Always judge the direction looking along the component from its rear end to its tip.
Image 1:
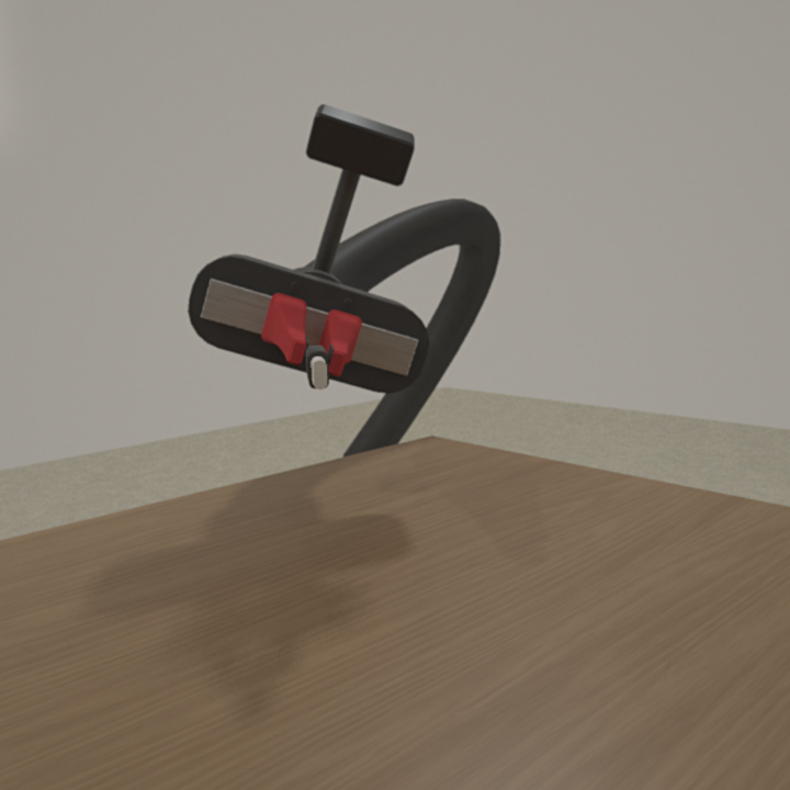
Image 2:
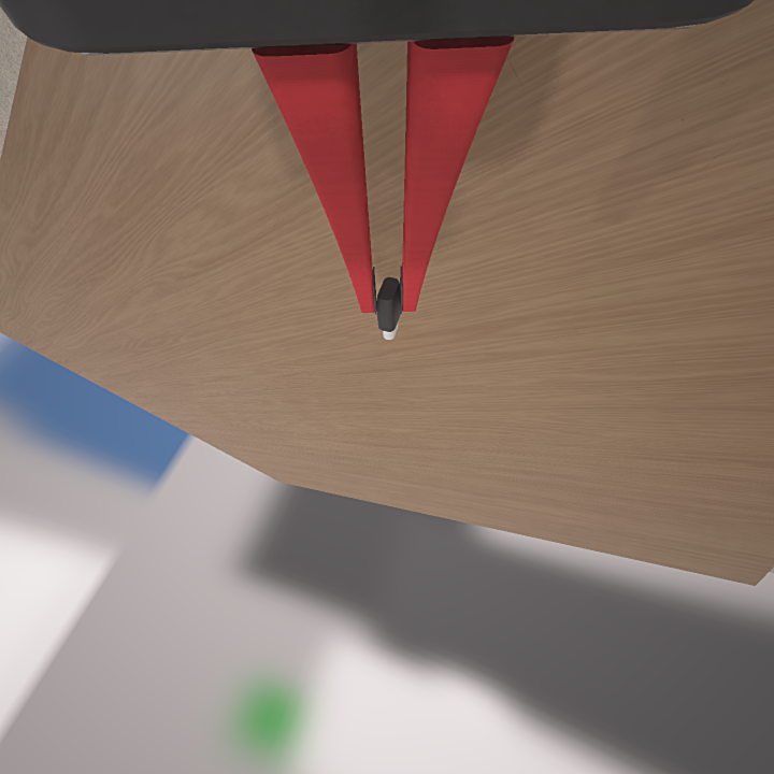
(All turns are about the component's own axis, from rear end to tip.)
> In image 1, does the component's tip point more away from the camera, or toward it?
Toward
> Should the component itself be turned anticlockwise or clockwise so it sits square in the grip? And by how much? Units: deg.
19° anticlockwise
